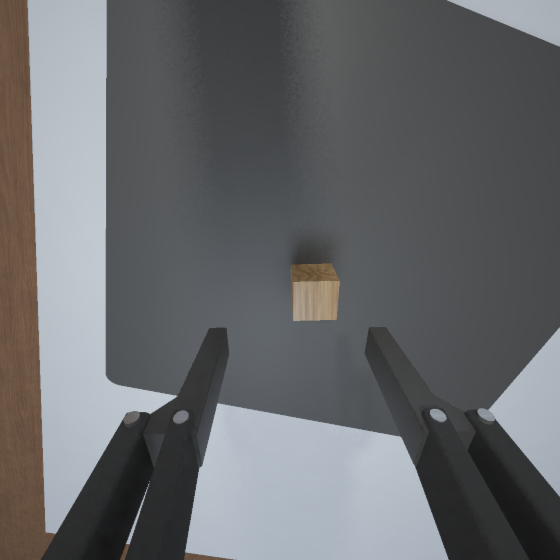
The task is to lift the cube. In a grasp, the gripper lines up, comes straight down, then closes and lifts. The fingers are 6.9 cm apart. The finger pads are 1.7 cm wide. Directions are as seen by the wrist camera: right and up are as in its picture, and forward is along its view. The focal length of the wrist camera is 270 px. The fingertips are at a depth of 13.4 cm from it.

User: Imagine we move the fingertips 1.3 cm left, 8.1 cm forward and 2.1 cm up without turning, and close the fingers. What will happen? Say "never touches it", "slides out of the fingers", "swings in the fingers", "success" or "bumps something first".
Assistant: bumps something first
